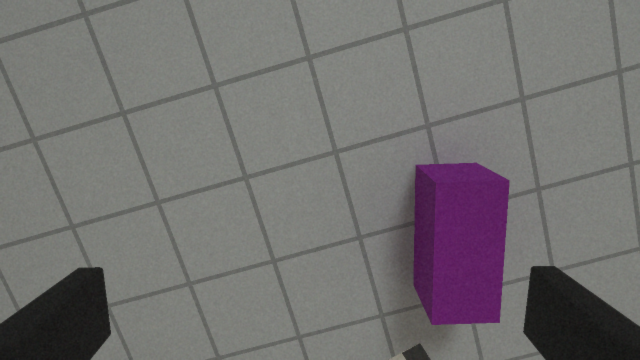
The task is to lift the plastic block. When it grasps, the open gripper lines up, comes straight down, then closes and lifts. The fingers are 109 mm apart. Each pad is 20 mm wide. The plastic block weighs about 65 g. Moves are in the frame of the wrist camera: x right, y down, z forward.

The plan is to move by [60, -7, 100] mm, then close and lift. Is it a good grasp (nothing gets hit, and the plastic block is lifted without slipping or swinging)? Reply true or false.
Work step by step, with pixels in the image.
Open fingertips: [330, 229] and [553, 228]
Their height above the table: 8 mm
Way in: clear.
The fingers overlap it by 30 mm from their tips.
Width at the pads: 29 mm
Once gripped, the pads press on it head-on.
Weight: about 65 g
Center of mass: [455, 239], 1 mm horizontally from the middle of where it's gripped
The pads can hold that.
Answer: true

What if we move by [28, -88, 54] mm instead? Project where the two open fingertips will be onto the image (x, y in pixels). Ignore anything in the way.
[248, 33] and [531, 33]

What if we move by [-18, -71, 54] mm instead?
[128, 78] and [411, 78]

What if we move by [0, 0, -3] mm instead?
[101, 304] and [532, 302]

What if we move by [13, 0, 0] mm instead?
[156, 302] and [575, 300]

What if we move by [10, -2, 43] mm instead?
[193, 262] and [495, 262]
